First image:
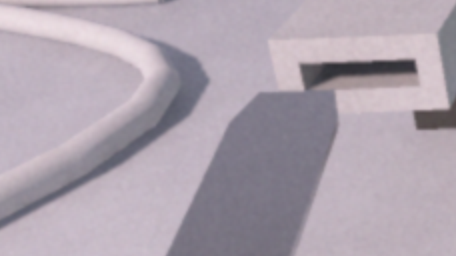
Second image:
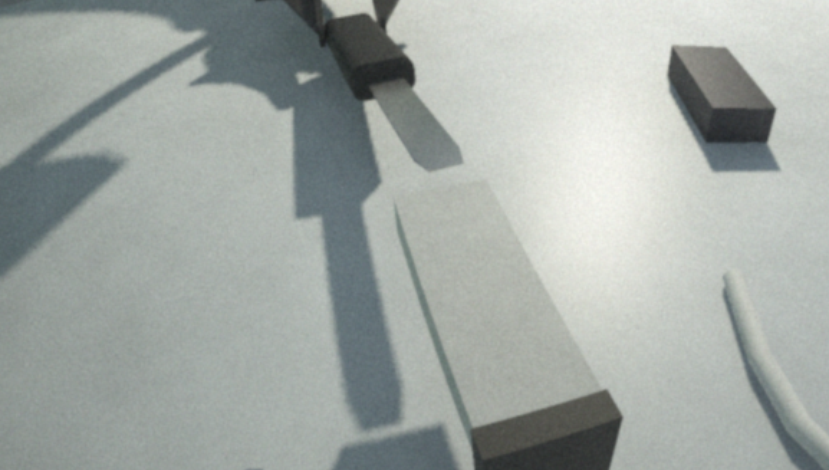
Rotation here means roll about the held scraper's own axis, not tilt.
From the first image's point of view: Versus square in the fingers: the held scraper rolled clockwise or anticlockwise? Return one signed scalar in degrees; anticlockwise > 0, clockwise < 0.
-1
